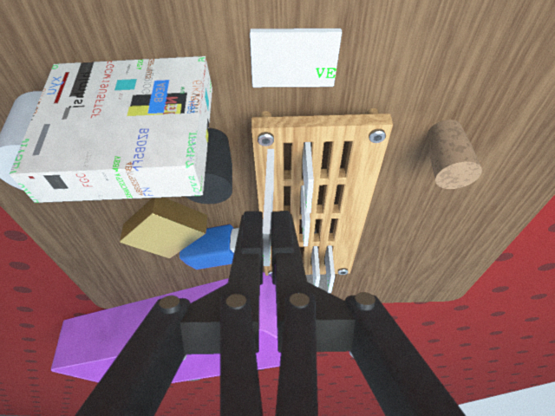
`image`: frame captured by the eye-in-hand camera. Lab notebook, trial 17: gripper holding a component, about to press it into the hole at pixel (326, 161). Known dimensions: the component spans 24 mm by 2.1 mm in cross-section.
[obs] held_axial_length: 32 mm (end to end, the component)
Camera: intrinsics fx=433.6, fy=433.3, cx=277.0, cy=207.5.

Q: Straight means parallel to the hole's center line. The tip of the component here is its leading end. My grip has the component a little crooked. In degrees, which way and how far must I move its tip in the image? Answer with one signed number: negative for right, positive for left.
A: 4°
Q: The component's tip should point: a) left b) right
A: a
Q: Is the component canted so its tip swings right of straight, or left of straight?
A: Right
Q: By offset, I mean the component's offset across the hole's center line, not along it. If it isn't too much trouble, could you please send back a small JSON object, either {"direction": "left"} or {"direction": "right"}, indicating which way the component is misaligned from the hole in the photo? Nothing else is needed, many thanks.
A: {"direction": "left"}
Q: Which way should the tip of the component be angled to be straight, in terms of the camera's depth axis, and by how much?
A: Away from the camera, 2°
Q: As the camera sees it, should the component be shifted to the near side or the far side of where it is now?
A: the far side
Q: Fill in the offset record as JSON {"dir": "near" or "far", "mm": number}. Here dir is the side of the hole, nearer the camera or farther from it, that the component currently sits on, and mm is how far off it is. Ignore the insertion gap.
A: {"dir": "near", "mm": 30.4}
